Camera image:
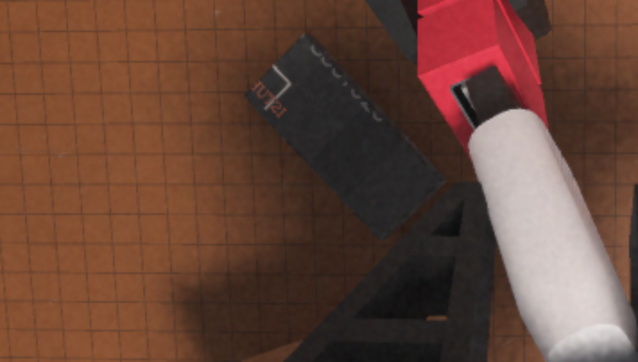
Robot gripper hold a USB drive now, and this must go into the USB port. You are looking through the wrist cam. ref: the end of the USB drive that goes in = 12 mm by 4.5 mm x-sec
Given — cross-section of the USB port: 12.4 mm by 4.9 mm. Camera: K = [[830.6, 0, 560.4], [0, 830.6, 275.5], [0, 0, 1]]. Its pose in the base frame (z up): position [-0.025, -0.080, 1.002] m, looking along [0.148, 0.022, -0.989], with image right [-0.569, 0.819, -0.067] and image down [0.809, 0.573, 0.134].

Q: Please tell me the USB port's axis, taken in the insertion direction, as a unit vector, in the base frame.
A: [-0.46, -0.52, -0.72]

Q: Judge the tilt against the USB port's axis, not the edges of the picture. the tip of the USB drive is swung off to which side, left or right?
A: left

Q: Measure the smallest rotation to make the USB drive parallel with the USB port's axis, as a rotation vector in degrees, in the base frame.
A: [3, 7, -6]
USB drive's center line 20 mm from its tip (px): [537, 203]

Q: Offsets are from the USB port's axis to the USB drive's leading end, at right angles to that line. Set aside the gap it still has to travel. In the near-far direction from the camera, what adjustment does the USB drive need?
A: Move it farther from the camera.

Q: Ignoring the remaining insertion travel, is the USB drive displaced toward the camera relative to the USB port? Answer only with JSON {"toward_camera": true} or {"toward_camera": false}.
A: {"toward_camera": true}
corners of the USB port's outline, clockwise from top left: [451, 87], [485, 74], [522, 141], [490, 152]
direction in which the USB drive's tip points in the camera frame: [-0.26, -0.69, 0.68]

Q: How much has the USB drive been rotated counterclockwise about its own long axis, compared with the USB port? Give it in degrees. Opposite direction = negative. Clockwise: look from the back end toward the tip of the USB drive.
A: 3

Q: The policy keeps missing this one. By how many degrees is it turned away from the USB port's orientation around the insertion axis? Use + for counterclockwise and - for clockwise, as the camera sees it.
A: 3°

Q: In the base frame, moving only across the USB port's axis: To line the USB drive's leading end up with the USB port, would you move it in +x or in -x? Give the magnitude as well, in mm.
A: +x, 3 mm
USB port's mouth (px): [488, 115]

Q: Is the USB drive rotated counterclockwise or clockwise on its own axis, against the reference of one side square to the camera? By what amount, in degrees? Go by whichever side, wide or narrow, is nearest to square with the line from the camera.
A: counterclockwise, 9 deg
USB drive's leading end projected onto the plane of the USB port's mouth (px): [499, 95]

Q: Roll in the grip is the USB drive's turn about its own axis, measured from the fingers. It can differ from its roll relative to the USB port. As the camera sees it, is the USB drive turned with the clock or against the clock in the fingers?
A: against

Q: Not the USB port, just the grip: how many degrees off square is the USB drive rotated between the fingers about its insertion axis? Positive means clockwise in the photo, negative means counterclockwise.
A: -24°

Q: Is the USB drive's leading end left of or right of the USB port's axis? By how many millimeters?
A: right, 2 mm

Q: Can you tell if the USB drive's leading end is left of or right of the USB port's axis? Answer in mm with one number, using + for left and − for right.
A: -2
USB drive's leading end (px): [500, 106]

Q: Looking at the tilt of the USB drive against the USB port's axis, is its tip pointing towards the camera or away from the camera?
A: away
